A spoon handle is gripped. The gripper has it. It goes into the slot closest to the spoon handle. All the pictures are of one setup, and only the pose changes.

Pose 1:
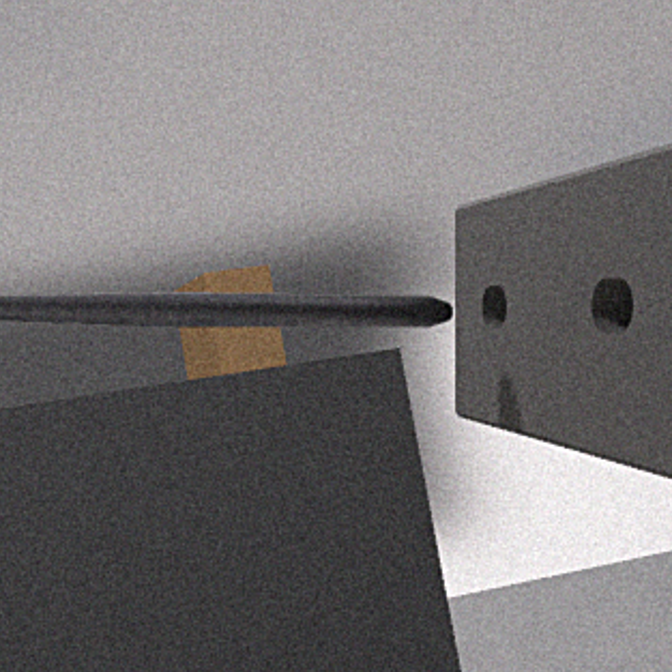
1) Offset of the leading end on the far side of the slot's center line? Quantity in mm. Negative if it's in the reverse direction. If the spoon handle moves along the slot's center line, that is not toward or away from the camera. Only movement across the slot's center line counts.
-2.2

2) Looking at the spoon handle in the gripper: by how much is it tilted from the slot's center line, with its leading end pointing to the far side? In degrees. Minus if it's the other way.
16

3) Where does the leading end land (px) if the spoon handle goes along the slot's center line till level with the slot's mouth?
[498, 312]

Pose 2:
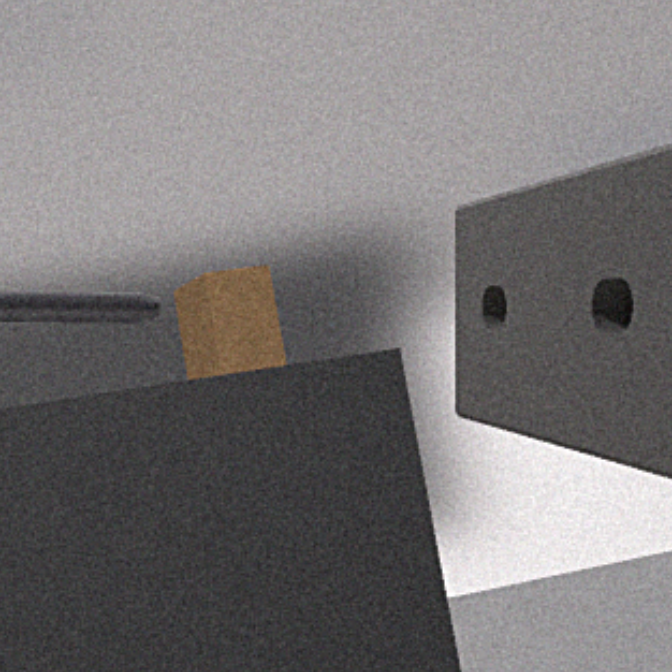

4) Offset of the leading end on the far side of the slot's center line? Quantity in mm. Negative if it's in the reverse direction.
10.7

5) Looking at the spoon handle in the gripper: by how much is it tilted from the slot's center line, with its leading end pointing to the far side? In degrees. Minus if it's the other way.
-4

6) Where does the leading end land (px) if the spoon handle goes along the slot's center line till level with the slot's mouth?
[469, 307]

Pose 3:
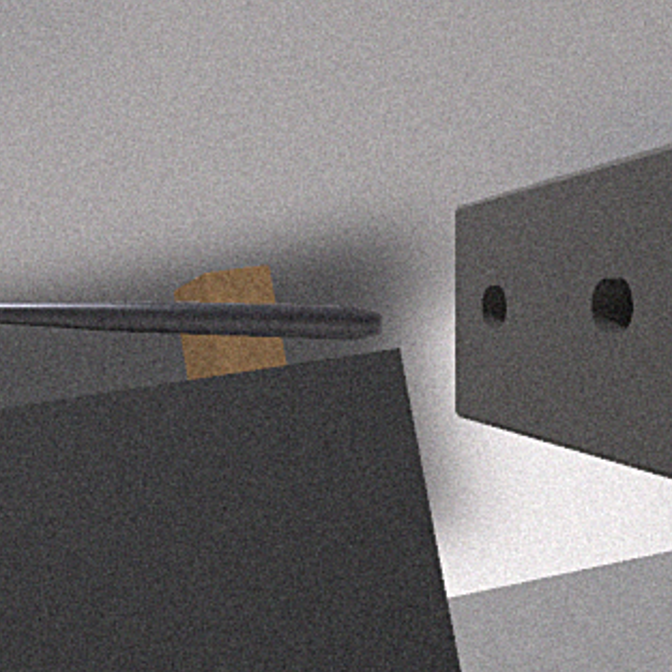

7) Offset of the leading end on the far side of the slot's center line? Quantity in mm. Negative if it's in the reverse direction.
-3.1

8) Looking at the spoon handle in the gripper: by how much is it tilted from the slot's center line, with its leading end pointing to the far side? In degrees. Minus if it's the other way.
-22

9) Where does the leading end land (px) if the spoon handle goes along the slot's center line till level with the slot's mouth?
[501, 323]

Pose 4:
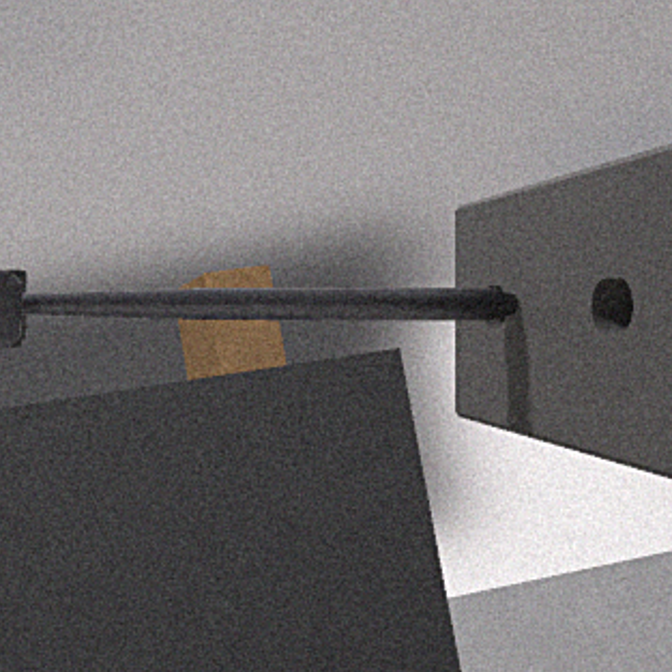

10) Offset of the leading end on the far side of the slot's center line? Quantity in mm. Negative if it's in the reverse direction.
-8.0

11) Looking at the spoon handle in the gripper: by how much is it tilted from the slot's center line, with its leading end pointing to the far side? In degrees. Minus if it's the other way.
-3

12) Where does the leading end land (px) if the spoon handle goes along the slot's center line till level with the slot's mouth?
[513, 304]
